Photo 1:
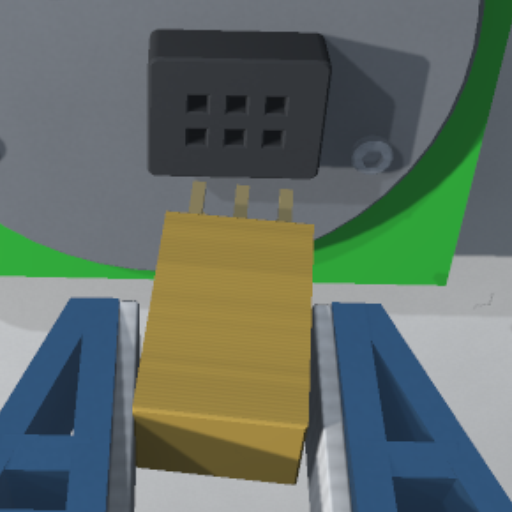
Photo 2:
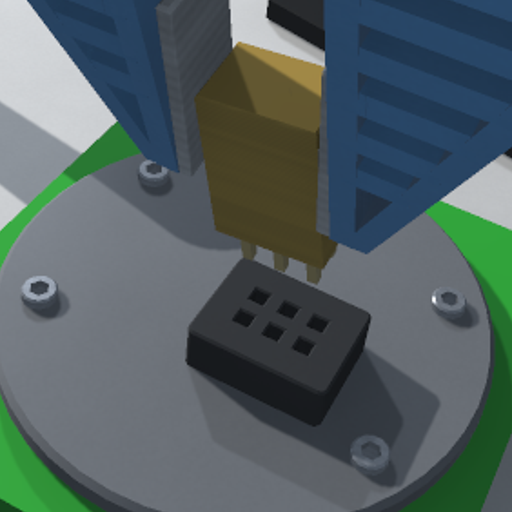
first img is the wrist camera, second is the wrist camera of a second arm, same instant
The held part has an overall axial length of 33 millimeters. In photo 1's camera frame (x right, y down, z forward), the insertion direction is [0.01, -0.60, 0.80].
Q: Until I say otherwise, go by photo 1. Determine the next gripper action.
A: Tilt the held part's back end 7° to the right and 9° nearer to the camera, pivoting on its tip. Shift the held part 1.5 mm nearer to the camera. Then slide it straight in.
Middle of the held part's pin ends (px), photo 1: [241, 204]
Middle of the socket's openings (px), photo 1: [236, 122]
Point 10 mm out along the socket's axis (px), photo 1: [239, 165]
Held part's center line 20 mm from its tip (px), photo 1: [227, 341]
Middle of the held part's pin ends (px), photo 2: [289, 253]
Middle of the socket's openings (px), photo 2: [281, 320]
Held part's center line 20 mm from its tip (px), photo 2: [281, 157]
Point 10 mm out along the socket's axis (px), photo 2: [289, 276]
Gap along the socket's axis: 16.1 mm
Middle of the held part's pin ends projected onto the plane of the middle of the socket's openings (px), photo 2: [277, 327]
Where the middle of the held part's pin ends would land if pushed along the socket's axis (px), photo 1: [236, 131]
